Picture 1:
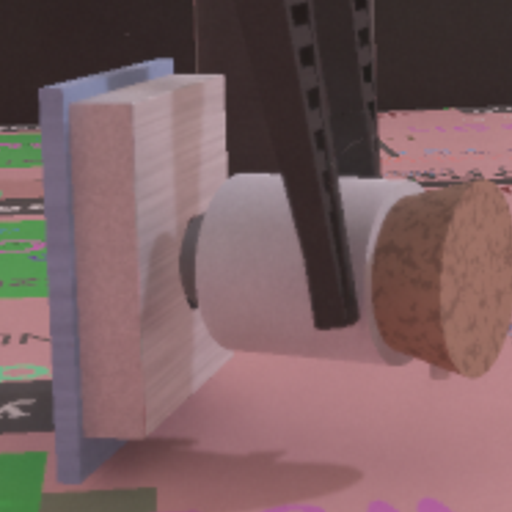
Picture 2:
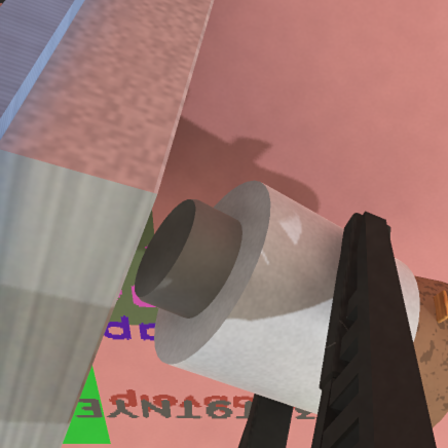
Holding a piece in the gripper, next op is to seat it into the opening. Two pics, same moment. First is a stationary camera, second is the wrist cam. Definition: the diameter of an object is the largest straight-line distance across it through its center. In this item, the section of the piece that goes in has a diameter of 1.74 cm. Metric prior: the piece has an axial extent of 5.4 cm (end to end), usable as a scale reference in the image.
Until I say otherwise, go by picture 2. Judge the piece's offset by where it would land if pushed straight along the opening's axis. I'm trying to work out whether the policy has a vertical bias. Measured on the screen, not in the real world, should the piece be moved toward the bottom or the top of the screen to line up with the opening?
Top
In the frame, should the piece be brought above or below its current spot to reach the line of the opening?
Above
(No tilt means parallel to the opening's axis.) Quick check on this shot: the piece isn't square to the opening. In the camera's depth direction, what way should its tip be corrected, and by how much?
Away from the camera, 12°
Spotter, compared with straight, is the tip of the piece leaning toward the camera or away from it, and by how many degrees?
Toward the camera, 12°
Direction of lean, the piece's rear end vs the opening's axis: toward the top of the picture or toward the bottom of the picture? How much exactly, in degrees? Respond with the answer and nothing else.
11° down
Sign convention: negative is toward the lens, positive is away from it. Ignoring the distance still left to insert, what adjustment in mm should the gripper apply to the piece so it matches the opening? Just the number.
-7.7
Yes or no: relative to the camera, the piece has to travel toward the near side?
Yes
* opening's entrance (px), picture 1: [194, 262]
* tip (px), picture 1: [202, 259]
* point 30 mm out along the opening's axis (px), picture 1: [351, 263]
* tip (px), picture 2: [164, 246]
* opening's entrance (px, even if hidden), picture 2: [155, 162]
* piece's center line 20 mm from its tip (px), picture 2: [271, 294]
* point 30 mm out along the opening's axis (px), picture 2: [348, 221]
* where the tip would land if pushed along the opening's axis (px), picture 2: [128, 237]
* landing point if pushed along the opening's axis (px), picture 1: [175, 259]
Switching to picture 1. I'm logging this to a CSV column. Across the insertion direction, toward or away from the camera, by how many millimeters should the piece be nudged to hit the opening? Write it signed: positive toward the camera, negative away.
-13.9
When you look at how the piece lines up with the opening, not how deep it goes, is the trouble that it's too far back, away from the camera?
No
